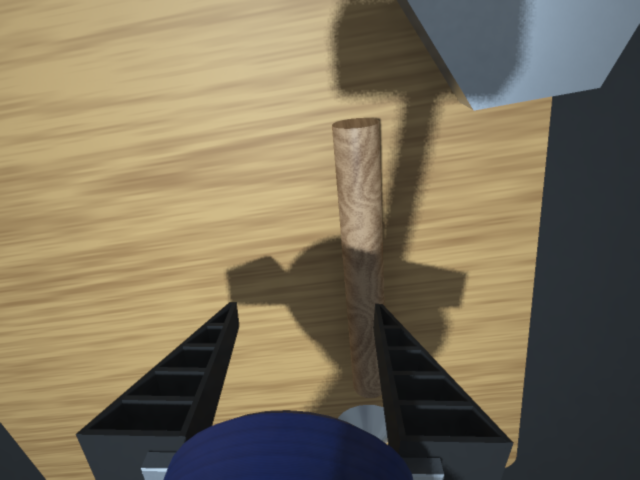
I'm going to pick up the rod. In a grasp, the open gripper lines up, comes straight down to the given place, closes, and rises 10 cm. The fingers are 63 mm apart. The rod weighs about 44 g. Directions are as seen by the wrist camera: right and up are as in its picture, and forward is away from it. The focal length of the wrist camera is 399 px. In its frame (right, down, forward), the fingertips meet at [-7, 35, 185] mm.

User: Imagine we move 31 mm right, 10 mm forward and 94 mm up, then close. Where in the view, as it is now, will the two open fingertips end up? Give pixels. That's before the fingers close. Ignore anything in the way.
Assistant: [306, 117] and [435, 117]

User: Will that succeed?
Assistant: Yes
